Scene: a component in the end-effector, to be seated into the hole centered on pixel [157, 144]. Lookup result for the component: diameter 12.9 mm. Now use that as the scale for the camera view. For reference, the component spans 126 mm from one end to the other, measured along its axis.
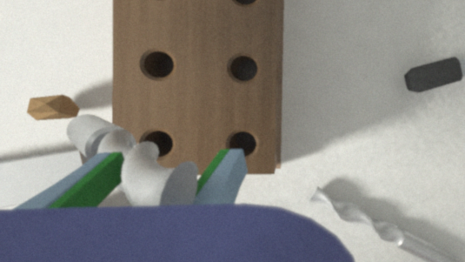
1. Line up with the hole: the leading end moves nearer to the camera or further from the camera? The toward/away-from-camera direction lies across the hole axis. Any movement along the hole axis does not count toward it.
nearer

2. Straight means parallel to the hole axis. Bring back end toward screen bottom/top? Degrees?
Toward screen top, 9°

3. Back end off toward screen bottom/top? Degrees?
Toward screen bottom, 9°

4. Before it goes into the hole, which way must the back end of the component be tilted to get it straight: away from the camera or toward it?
The back end must be tilted 26° away from the camera.

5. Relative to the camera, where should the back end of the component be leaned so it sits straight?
Away from the camera

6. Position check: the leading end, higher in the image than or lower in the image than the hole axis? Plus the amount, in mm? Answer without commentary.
higher, 14 mm

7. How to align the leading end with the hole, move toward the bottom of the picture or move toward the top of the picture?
down
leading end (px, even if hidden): (87, 130)
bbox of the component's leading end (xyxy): [70, 117, 102, 143]
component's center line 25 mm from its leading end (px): (96, 137)
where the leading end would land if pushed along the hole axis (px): (129, 122)
